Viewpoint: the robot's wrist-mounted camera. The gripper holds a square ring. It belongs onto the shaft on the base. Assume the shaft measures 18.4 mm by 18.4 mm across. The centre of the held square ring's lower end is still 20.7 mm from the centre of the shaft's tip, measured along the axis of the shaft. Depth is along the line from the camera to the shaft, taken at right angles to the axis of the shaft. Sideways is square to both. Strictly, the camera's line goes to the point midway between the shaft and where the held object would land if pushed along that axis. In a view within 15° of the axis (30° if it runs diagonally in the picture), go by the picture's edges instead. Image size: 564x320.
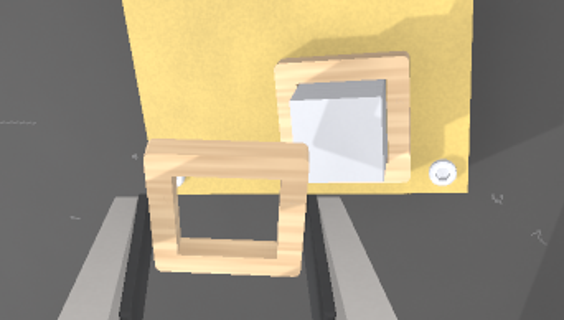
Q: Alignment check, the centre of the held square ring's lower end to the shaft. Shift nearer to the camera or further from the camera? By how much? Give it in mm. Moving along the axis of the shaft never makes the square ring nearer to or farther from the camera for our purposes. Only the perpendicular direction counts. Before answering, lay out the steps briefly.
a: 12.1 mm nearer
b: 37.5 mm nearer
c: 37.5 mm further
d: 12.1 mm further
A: Leading end at (228, 202), shaft at (336, 141)
Gap along the axis ≈ 20.7 mm
Pushed straight on, it lands at (252, 160)
Its miss has a component of 52.5 px further from the camera
Scale that way ≈ 4.35 px/mm
Offset = 52.5 / 4.35 = 12.1 mm
Answer: a
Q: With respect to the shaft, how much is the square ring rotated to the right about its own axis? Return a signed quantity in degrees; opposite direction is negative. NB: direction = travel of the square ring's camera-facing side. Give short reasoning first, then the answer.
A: Across its leading end, its midline runs from (153, 199) to (304, 204)
Matched to the shaft, that would run from (155, 208) to (303, 195)
So it's rolled about 9° to the right
Answer: 9
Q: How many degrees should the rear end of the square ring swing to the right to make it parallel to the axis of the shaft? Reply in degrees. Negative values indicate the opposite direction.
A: -15
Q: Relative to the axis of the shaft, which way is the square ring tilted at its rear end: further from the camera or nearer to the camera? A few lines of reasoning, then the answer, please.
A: Leading end at (228, 202)
10 mm back along its center line: (224, 237)
If it were straight, that would be at (213, 226)
The difference has a component of 6.9 px further from the camera
At about 4.74 px/mm, that's 6.9 / 4.74 = 1.5 mm
Its rear end leans asin(1.5 / 10) = 9° that way, so its leading end points nearer to the camera
Answer: Further
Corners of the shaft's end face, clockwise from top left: (289, 100), (381, 96), (383, 182), (296, 182)
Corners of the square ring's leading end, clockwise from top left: (147, 137), (309, 141), (299, 259), (159, 253)
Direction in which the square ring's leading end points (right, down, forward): [0.07, -0.64, 0.77]
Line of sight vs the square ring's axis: 40°
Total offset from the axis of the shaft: 18.7 mm
